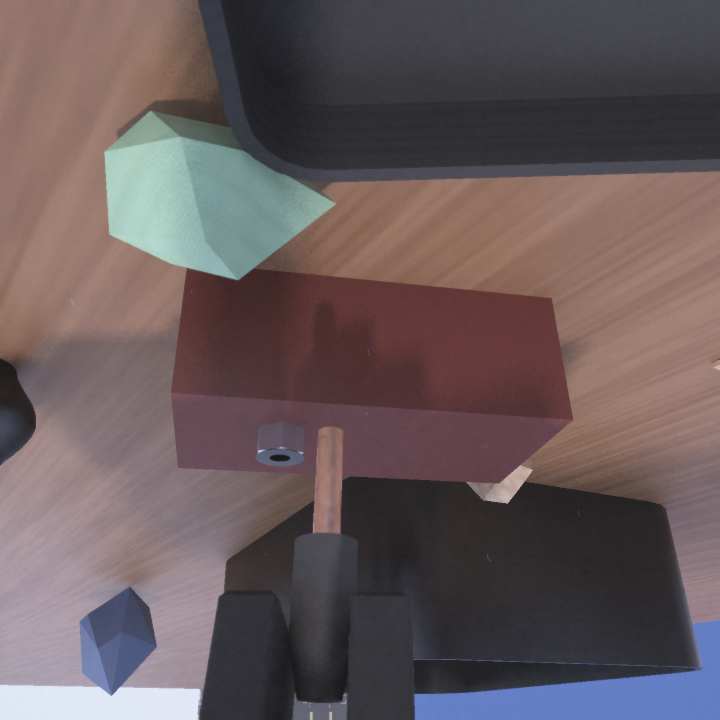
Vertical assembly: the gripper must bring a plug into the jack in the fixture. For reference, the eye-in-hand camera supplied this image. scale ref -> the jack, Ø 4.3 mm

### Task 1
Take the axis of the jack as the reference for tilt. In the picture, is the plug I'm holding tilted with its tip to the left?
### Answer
No
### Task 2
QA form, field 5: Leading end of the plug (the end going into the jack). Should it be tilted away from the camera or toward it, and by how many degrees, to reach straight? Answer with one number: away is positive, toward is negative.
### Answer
-3.4°
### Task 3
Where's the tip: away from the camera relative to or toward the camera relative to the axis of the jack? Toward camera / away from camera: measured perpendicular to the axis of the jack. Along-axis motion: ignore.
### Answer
toward
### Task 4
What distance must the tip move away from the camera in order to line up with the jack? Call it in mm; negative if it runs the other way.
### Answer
34.7
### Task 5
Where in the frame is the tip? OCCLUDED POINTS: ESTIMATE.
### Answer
[330, 428]
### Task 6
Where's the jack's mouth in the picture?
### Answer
[279, 457]
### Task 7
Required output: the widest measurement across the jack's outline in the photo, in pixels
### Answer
21
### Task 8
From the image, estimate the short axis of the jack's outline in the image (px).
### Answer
7
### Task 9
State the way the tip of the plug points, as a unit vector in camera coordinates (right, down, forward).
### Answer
[0.02, -0.85, 0.53]
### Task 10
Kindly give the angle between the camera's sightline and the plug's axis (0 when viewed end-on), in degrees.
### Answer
64.0
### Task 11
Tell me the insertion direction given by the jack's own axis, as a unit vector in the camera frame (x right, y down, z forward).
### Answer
[-0.01, -0.88, 0.48]
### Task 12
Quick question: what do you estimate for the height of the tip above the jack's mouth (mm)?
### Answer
7.8
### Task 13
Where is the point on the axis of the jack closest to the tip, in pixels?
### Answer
[278, 494]
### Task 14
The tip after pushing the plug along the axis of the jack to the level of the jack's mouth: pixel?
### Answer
[331, 384]
